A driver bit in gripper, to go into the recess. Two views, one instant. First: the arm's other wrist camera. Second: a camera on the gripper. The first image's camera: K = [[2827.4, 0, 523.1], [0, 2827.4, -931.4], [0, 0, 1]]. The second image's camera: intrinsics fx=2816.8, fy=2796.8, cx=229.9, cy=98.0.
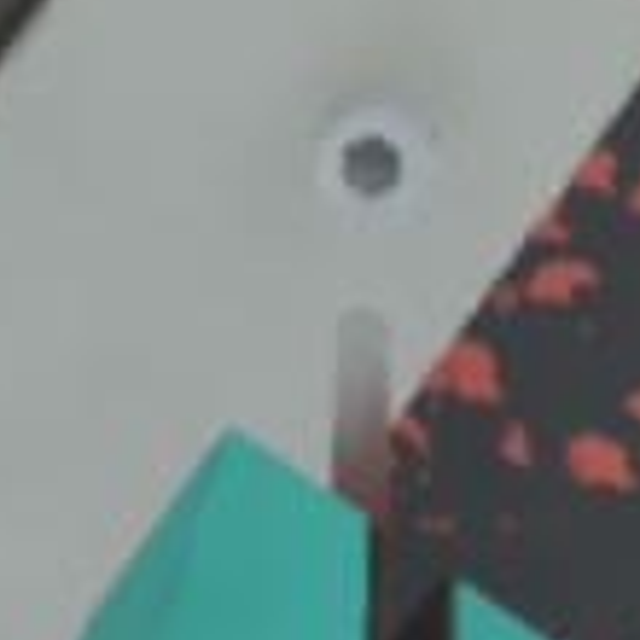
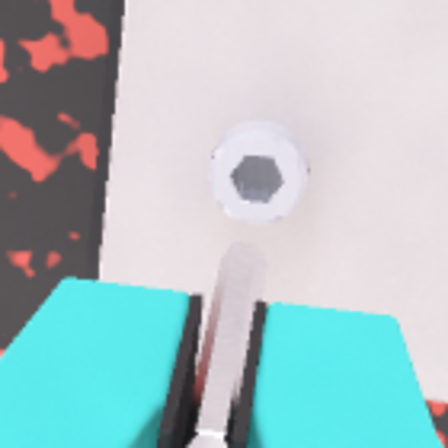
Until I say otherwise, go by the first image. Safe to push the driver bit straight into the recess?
Yes. It's lined up and straight, so guide it straight in.
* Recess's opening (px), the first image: (371, 166)
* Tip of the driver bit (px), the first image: (363, 331)
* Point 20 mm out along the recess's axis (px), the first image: (366, 325)
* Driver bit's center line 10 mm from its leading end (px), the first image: (360, 428)
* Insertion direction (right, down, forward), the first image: [-0.04, -0.03, 1.00]
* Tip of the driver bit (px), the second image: (244, 261)
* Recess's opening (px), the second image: (257, 179)
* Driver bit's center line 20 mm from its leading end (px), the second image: (226, 358)
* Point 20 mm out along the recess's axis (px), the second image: (242, 256)
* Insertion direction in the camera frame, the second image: [0.06, -0.23, 0.97]
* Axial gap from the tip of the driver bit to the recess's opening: 21.0 mm
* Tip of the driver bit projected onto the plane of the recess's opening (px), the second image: (259, 179)
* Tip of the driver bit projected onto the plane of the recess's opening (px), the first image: (368, 164)
